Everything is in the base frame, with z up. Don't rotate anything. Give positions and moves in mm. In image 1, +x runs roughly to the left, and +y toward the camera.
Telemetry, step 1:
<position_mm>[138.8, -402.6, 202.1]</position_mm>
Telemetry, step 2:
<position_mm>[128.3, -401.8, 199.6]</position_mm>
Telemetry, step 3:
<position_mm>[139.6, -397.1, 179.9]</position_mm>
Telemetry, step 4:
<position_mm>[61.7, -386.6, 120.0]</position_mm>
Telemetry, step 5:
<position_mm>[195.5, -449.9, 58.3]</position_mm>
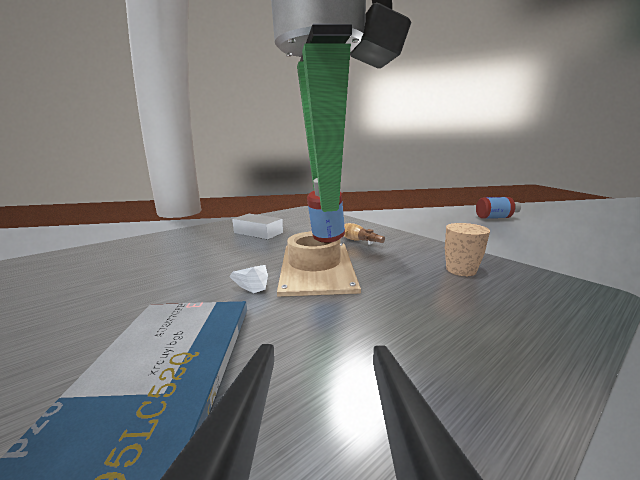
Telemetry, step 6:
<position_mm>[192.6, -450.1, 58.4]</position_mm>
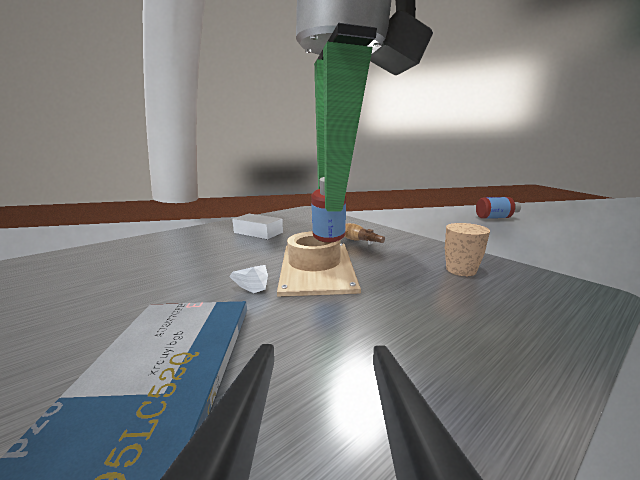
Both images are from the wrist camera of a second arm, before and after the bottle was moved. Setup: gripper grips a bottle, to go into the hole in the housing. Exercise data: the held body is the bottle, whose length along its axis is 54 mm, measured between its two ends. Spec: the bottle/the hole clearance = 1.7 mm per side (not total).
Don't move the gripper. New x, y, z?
[192.6, -450.1, 58.4]
